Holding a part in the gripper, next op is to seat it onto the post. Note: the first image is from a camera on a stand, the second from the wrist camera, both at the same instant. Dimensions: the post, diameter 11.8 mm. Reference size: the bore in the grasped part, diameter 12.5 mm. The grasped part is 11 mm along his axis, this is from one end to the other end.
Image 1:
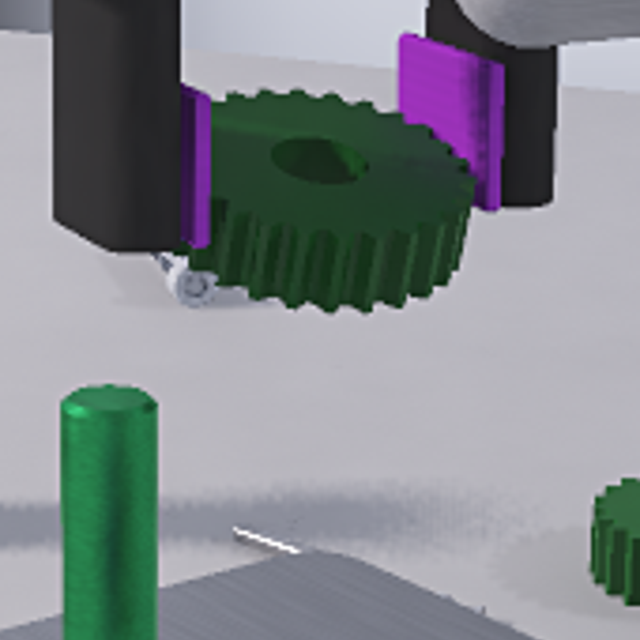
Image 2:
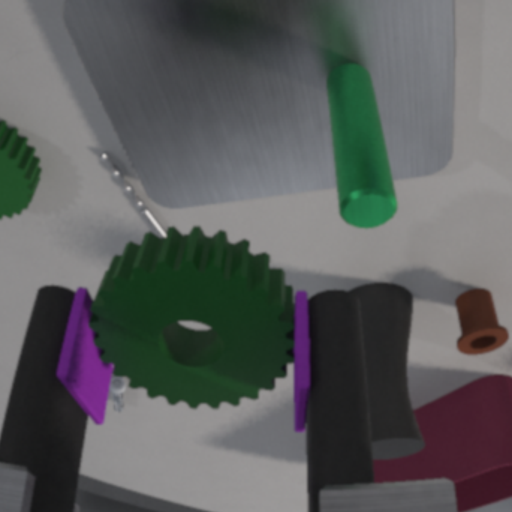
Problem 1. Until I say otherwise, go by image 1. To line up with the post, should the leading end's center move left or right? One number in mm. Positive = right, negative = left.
-24.3

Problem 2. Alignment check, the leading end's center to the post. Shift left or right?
Left
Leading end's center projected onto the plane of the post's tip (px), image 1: (305, 332)
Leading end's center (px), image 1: (306, 233)

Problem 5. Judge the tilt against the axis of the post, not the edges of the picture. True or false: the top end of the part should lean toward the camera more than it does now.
False
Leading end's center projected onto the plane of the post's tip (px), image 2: (203, 255)
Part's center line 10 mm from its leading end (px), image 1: (318, 164)
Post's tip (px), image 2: (368, 212)
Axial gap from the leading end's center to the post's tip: 13.2 mm

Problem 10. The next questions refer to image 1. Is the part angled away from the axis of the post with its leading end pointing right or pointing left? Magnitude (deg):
Left, 7°

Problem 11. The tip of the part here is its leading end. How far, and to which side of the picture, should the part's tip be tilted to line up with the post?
7° to the right
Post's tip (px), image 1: (108, 397)
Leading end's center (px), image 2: (197, 307)

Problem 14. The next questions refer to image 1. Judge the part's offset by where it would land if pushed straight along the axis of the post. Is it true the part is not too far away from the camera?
No

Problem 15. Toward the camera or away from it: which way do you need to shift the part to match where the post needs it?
Toward
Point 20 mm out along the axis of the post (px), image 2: (380, 298)
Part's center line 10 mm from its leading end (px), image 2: (191, 343)
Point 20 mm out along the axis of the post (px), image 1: (108, 236)

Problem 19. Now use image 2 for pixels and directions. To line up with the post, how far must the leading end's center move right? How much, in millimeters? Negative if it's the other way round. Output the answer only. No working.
34.1

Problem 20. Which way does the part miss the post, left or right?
left
